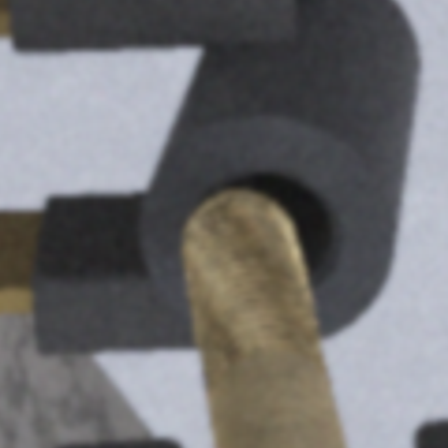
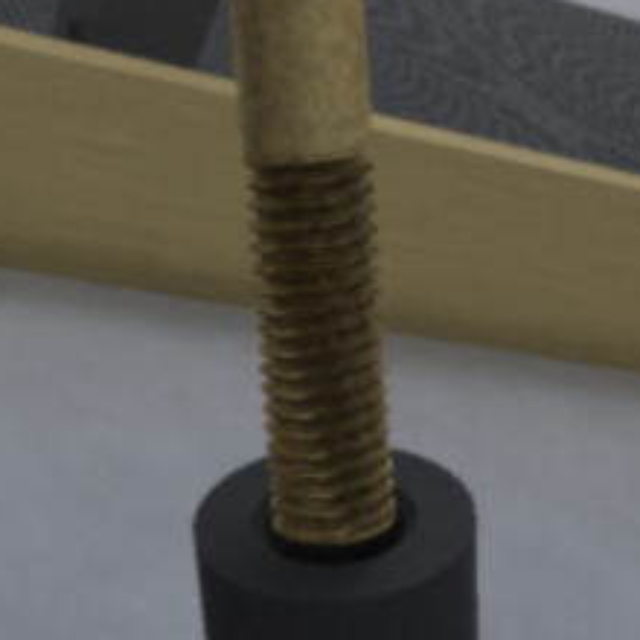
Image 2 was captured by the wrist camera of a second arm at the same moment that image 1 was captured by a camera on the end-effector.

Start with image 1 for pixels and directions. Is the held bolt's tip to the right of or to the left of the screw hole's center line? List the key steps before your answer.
Tip at (238, 240), screw hole at (266, 235)
Gap along the axis ≈ 1.1 mm
Pushed straight in, it lands at (239, 235)
Its miss has a component of 26.5 px left
Scale that way ≈ 11.28 px/mm
Offset = 26.5 / 11.28 = 2.3 mm
Answer: Left
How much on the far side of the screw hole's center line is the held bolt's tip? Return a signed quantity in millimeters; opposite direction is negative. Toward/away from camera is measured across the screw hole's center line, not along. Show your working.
Image 1: tip at (238, 240), screw hole at (266, 235)
Image 2: tip at (334, 523), screw hole at (334, 517)
Let g be the gap along the axis, d the offset away from image 1's camera, and s the offset to the right in image 1
s ≈ -2.4 mm
In image 1 it looks 1.1 mm out along the axis: 0.45 g + 0.89 d + 0.01 s = 1.1
In image 2 it looks -0.5 mm out along the axis: 0.83 g - 0.15 d + 0.53 s = -0.5
Solving: g = 1.1 mm, d = 0.7 mm
Answer: 0.7
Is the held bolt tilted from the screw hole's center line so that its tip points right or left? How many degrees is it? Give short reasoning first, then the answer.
Tip at (238, 240)
30 mm back along its center line: (271, 407)
If it were straight, that would be at (187, 412)
The difference has a component of 80.0 px right
At about 13.15 px/mm, that's 80.0 / 13.15 = 6.1 mm
Its back end leans asin(6.1 / 30) = 12° that way, so its tip points left
Answer: 12 deg left
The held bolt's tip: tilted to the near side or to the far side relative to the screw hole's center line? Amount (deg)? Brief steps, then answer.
Tip at (238, 240)
30 mm back along its center line: (271, 407)
If it were straight, that would be at (187, 412)
The difference has a component of 22.5 px to the near side
At about 11.35 px/mm, that's 22.5 / 11.35 = 2.0 mm
Its back end leans asin(2.0 / 30) = 4° that way, so its tip points to the far side
Answer: 4 deg to the far side
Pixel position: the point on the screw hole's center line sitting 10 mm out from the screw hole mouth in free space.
(253, 287)
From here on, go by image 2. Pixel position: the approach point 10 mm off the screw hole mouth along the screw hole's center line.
(327, 410)
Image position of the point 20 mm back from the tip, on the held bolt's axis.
(316, 277)
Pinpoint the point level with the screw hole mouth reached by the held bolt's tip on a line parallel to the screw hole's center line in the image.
(335, 534)
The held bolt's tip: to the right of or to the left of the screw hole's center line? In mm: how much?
0.0 mm
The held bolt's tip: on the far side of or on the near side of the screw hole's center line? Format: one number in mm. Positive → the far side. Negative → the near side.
-2.4
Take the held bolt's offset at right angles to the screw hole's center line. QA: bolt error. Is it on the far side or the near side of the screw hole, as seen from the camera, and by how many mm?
Near side, 2.4 mm
